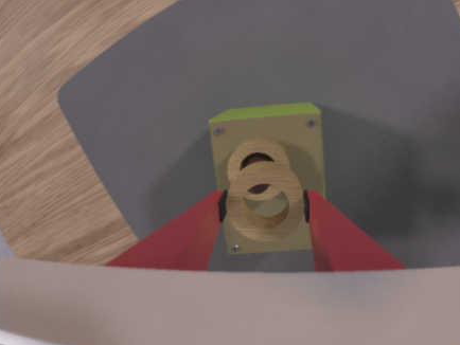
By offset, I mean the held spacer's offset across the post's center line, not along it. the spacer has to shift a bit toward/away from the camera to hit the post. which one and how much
toward, 3.7 mm
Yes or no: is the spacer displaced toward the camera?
No
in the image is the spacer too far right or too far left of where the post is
too far right
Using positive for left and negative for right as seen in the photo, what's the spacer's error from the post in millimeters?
-6.8 mm
